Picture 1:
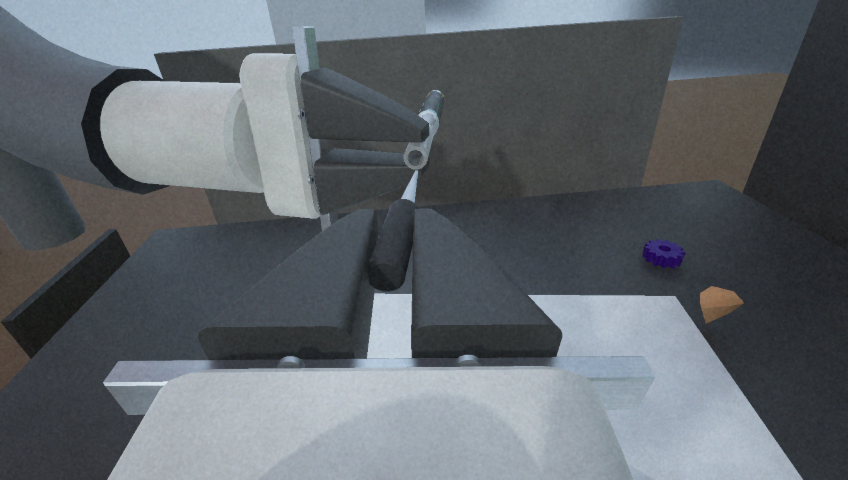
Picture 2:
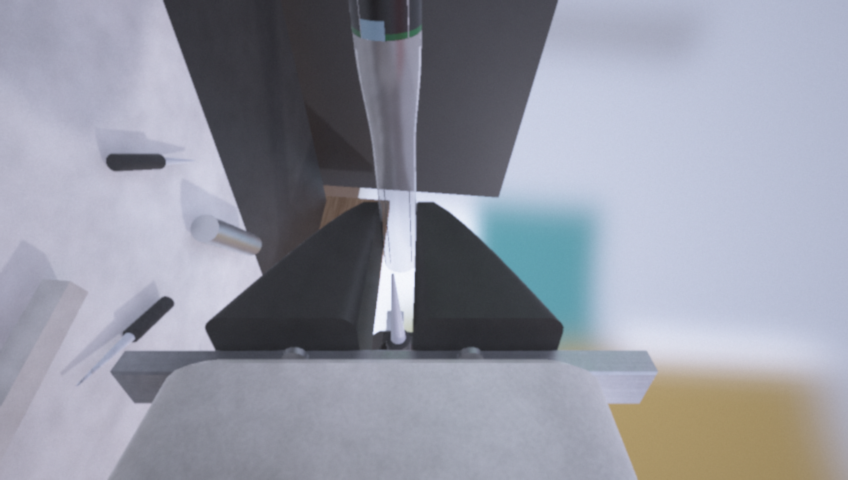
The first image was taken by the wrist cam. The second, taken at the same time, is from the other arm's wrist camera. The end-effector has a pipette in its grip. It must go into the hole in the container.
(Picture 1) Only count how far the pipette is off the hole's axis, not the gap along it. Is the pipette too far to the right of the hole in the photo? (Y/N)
Y

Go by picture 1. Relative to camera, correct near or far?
Near

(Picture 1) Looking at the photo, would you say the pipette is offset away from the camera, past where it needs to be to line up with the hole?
Yes

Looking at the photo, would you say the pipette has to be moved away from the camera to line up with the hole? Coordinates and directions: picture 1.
No
